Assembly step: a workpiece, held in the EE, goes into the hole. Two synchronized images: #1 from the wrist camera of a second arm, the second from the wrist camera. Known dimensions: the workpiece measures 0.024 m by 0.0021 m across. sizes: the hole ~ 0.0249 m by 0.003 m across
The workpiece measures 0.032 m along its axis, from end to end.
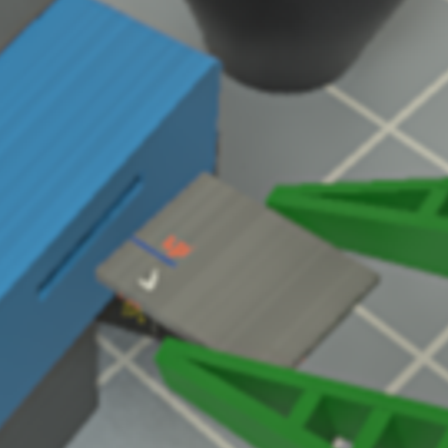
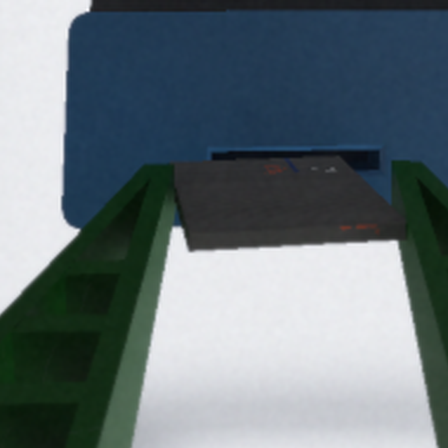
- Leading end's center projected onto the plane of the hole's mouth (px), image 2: [253, 162]
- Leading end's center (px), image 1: [151, 224]
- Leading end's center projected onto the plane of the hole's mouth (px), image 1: [118, 205]
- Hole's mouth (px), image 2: [296, 161]
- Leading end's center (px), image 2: [255, 166]
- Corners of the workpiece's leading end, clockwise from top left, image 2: [168, 161], [338, 155], [338, 170], [168, 177]
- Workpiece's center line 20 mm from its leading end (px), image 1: [257, 290]
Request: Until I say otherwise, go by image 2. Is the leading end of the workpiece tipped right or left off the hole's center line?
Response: Left
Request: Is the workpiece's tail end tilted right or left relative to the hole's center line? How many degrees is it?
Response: 7 deg right
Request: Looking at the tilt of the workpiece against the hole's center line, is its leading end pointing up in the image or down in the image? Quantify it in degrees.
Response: 7 deg up
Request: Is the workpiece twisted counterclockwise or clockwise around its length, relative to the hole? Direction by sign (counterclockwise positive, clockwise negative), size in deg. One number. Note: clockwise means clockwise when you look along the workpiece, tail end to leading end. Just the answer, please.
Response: 0
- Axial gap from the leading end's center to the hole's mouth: 5.9 mm
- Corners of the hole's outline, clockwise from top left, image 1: [142, 172], [142, 184], [42, 297], [41, 285]
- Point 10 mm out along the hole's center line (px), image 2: [302, 168]
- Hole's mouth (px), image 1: [93, 233]
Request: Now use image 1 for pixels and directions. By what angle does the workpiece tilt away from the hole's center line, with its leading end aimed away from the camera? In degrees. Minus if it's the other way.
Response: 10
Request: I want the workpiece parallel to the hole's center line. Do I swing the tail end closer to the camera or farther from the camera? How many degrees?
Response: 10 deg farther
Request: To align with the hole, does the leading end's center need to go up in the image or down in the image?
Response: Down
